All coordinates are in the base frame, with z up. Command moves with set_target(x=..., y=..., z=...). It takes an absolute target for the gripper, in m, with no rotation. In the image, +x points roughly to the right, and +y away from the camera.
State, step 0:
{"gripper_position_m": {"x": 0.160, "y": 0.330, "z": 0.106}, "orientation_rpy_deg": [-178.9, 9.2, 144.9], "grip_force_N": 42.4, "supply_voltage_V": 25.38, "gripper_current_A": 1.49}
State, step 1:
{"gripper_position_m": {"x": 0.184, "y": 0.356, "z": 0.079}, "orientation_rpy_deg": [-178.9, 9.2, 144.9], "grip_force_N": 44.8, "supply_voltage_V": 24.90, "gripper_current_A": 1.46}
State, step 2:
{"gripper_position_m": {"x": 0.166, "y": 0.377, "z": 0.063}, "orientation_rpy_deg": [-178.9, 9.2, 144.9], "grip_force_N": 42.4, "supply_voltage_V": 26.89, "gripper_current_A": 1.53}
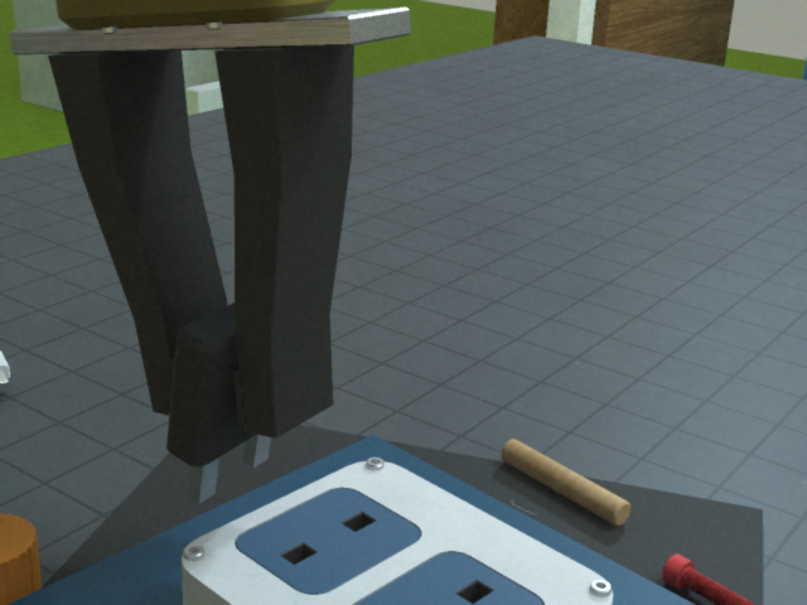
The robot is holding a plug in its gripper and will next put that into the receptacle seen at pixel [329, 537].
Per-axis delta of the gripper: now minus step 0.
{"x": 0.006, "y": 0.047, "z": -0.043}
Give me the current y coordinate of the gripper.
0.377
